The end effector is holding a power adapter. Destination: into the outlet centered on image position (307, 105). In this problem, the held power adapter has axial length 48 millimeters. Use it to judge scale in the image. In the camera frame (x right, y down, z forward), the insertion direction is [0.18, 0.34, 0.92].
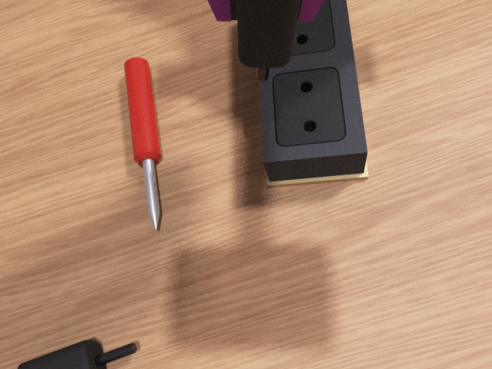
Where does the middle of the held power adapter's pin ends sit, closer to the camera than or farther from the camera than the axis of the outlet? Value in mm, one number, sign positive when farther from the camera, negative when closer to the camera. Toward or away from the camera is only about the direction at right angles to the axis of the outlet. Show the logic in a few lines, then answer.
Bottom at (262, 55), outlet at (307, 105)
Gap along the axis ≈ 31.5 mm
Pushed straight in, it lands at (272, 99)
Its miss has a component of 12.5 px farther from the camera
Scale that way ≈ 2.03 px/mm
Offset = 12.5 / 2.03 = 6.2 mm
Answer: +6.2

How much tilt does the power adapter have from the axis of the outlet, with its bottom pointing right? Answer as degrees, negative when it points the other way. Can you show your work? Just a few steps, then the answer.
Bottom at (262, 55)
20 mm back along its center line: (264, 16)
If it were straight, that would be at (253, 17)
The difference has a component of 11.0 px right
At about 3.09 px/mm, that's 11.0 / 3.09 = 3.6 mm
Its top leans asin(3.6 / 20) = 10° that way, so its bottom points left
Answer: -10

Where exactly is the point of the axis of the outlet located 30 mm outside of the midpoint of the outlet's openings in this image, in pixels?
(303, 63)

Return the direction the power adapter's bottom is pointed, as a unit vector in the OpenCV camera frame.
[0.00, 0.35, 0.94]

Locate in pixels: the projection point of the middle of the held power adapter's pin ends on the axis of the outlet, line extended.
(303, 61)
